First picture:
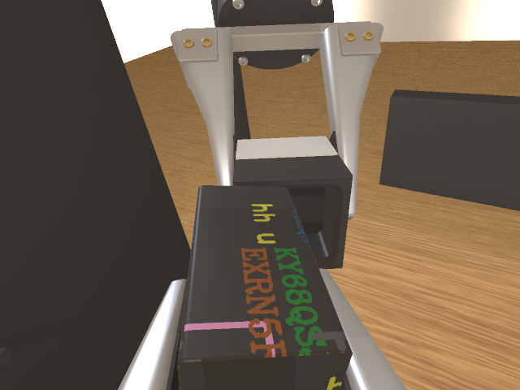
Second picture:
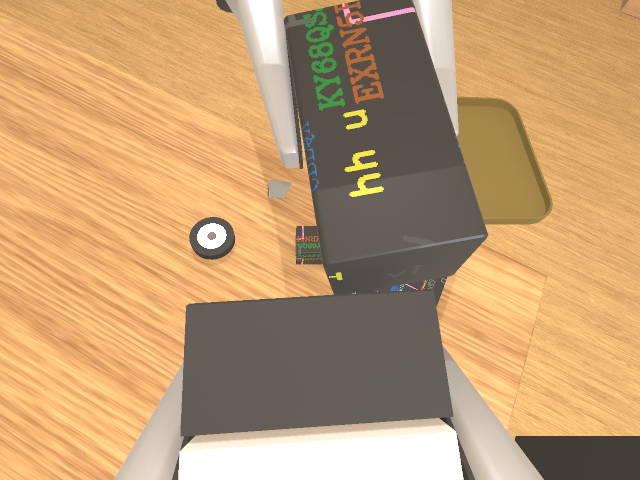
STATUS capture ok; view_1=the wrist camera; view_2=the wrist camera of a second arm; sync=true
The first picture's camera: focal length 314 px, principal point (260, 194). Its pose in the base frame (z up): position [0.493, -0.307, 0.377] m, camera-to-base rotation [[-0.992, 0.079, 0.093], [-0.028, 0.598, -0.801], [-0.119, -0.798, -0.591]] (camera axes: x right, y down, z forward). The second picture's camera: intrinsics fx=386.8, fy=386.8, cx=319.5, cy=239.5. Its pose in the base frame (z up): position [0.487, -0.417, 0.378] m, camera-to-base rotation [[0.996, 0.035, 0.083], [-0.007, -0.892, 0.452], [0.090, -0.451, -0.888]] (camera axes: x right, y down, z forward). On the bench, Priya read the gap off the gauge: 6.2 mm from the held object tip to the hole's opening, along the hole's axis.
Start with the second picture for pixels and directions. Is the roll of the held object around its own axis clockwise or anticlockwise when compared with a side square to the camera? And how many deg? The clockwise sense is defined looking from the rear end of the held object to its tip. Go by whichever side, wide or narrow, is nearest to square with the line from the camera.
Anticlockwise, 8 degrees
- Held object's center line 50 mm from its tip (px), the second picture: (354, 77)
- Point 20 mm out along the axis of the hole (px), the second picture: (307, 225)

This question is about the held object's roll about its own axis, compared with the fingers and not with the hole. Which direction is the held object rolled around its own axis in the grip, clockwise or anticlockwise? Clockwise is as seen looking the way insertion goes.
Clockwise
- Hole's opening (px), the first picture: (292, 228)
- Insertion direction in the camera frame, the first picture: [-0.03, -0.47, 0.88]
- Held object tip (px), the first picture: (241, 222)

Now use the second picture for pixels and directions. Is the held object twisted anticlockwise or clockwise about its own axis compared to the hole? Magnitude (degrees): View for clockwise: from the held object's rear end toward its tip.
Clockwise, 7 degrees

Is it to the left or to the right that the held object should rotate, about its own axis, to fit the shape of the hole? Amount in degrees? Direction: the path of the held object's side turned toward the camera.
Right, 7 degrees
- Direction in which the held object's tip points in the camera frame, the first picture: [-0.11, -0.49, 0.86]
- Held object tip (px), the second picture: (398, 271)
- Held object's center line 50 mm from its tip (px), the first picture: (257, 362)

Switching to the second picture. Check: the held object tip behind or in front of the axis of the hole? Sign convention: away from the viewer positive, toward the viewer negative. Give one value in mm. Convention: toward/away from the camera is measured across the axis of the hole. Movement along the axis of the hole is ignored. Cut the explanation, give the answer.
-5.5

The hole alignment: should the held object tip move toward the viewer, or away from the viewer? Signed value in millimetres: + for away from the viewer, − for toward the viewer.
5.5

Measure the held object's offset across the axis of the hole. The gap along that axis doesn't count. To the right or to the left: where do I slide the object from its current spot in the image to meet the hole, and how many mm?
To the left, 18.8 mm

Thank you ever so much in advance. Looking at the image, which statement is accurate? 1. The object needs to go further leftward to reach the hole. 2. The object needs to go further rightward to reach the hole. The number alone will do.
1

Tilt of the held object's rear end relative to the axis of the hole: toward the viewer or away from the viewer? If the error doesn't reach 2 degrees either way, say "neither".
neither

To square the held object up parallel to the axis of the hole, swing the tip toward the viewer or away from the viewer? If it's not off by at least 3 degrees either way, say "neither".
neither

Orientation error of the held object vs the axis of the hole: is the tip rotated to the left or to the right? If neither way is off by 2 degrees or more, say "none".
Right

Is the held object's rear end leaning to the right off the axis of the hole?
No
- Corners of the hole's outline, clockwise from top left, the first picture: (247, 192), (338, 188), (331, 260), (251, 263)
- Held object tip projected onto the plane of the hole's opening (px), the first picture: (242, 213)
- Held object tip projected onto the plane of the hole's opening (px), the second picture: (402, 301)
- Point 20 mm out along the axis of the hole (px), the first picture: (299, 264)
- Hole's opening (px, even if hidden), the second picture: (311, 312)

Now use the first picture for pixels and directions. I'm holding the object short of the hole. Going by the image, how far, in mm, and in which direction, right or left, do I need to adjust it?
17.7 mm, right

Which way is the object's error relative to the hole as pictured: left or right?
Left
